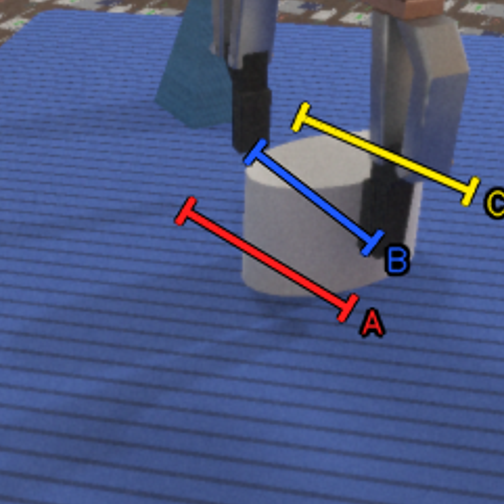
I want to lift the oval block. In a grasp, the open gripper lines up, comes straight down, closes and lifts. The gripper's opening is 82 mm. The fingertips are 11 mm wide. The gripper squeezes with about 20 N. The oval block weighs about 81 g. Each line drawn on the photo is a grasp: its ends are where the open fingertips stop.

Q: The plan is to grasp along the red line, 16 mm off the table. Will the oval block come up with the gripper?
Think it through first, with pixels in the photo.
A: Open fingertips: (185, 211) and (347, 308)
Way in: clear.
The fingers overlap it by 26 mm from their tips.
They meet a corner or a slope.
That's too steep for friction to hold.
Answer: No
